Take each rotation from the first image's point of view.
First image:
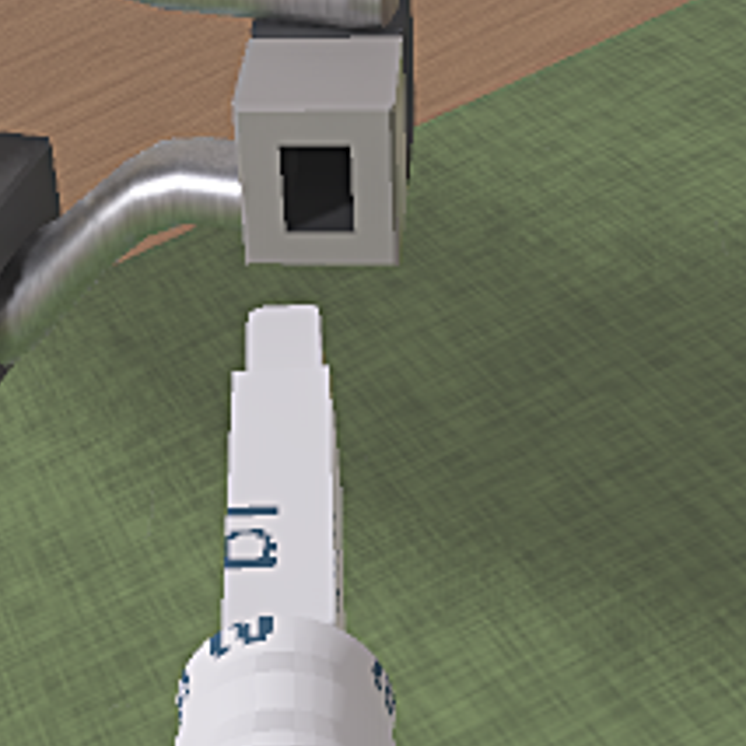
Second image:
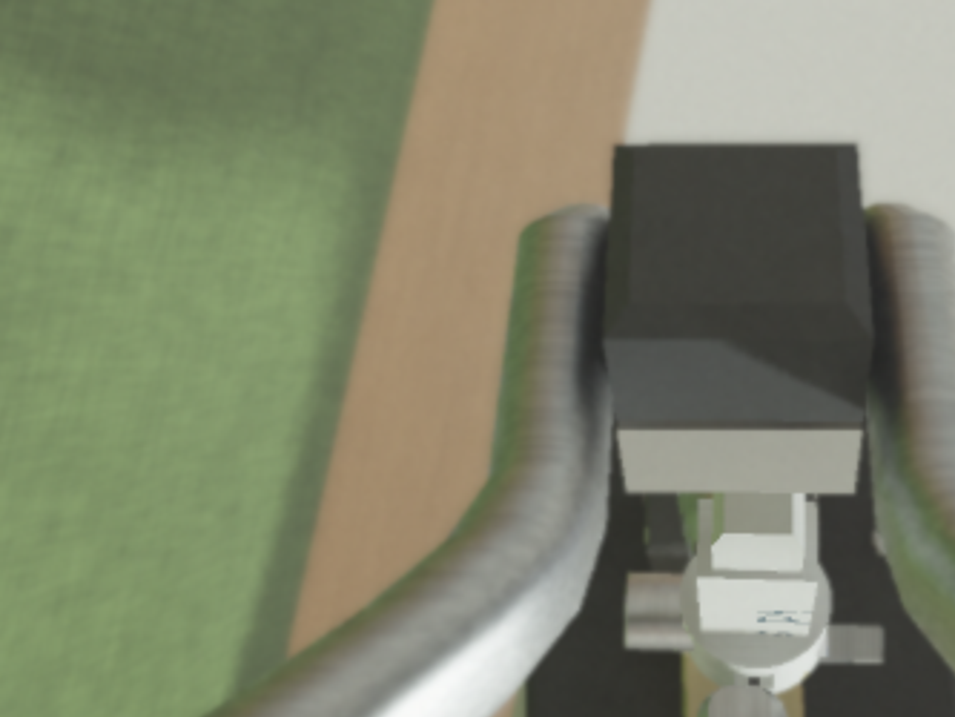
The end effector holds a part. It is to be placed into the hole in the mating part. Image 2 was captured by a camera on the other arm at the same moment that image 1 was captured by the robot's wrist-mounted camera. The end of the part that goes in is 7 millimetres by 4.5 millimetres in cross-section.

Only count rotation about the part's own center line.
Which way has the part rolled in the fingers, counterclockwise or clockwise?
Counterclockwise
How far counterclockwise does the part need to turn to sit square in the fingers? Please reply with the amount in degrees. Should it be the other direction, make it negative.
-5
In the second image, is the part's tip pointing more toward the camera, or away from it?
Toward
